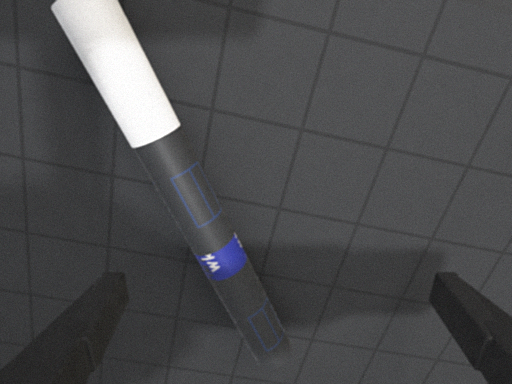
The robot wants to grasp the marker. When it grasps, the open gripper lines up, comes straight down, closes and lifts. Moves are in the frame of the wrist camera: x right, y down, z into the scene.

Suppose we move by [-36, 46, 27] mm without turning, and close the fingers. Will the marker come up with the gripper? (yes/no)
no

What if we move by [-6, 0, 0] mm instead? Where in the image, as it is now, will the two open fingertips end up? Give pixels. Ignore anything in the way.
[109, 286] and [413, 286]
